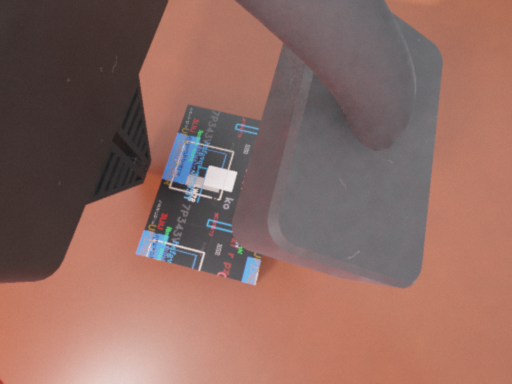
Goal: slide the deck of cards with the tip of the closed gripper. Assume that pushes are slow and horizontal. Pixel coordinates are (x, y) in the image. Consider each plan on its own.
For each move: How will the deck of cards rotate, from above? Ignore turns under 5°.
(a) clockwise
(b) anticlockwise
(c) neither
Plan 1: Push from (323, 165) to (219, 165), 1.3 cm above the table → b
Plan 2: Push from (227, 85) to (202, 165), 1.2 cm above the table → b
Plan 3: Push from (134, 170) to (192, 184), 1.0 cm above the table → c
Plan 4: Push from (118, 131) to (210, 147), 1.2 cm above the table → a
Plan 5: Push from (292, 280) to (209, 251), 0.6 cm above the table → a
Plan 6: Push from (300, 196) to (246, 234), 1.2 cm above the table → a
